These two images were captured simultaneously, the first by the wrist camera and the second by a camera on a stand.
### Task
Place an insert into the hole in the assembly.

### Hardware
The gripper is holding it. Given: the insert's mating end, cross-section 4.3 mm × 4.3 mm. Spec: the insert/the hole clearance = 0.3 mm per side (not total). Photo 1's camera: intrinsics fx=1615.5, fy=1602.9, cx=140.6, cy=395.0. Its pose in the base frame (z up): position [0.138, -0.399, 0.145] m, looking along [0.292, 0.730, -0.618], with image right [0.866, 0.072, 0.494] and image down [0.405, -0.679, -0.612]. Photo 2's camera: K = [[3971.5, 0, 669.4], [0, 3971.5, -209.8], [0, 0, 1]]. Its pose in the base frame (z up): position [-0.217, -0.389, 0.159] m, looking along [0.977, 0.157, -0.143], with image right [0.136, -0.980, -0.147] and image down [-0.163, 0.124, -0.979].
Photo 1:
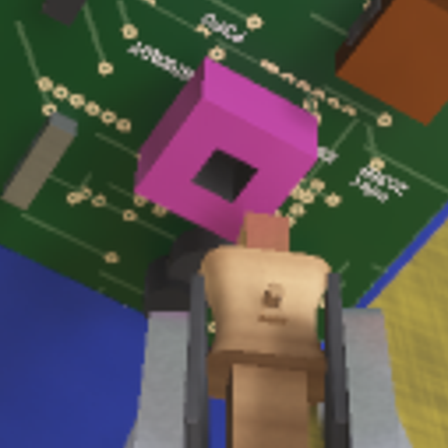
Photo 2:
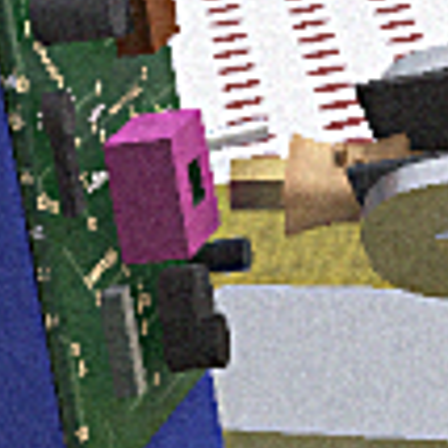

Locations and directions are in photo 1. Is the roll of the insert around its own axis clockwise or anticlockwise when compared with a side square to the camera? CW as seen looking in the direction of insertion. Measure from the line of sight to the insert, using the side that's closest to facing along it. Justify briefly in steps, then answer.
Across its tip, its midline runs from [241, 225] to [284, 230]
Square to the camera, that would run from [241, 228] to [284, 227]
So it's rolled about 12° clockwise
=> clockwise
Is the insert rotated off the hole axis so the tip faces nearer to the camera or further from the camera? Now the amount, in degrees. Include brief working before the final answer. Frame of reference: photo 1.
If it were straight, the insert would be seen about 37° from end-on
It's seen about 48° from end-on
Its back end leans 48 - 37 = 11° further from the camera, so its tip points nearer to the camera
=> 11° nearer
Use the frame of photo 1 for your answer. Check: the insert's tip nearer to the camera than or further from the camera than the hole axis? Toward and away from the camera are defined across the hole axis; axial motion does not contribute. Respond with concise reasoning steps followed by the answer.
Photo 1: tip at [262, 227], hole at [224, 175]
Photo 2: tip at [230, 184], hole at [196, 181]
Let g be the gap along the axis, d the offset away from photo 1's camera, and s the offset to the right in photo 1
s ≈ 4.0 mm
In photo 1 it looks 4.9 mm out along the axis: 0.57 g + 0.82 d - 0.02 s = 4.9
In photo 2 it looks 3.6 mm out along the axis: 0.96 g + 0.19 d + 0.21 s = 3.6
Solving: g = 1.9 mm, d = 4.7 mm
=> further
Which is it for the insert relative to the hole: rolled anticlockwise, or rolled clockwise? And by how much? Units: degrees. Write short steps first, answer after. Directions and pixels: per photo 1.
Across its tip, its midline runs from [241, 225] to [284, 230]
Matched to the hole, that would run from [244, 220] to [280, 235]
So it's rolled about 21° anticlockwise
=> 21° anticlockwise
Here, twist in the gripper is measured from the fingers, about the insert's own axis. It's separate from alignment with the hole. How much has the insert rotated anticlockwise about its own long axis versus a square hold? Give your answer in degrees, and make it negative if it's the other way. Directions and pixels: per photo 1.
-12
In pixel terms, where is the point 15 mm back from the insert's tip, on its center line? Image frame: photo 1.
[265, 346]
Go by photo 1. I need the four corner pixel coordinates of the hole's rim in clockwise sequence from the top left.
[216, 147], [259, 169], [232, 203], [190, 181]
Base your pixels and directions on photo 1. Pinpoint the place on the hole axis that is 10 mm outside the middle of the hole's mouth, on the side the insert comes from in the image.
[221, 237]
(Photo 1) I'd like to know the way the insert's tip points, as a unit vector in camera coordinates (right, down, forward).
[0.03, -0.81, 0.59]
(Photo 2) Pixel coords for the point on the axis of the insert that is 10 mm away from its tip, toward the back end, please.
[323, 184]
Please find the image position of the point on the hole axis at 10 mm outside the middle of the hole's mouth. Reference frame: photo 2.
[286, 171]
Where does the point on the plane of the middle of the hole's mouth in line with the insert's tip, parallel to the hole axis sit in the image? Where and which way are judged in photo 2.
[212, 186]
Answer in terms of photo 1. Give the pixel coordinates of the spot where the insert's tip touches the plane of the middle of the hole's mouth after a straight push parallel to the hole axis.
[263, 216]
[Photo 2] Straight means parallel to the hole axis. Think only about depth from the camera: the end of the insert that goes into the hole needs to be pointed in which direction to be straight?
Away from the camera
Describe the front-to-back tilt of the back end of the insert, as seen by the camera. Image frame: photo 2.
Leaning away from the camera
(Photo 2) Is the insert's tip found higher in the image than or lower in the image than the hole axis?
lower
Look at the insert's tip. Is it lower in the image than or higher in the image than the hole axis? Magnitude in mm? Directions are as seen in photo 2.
0.7 mm lower
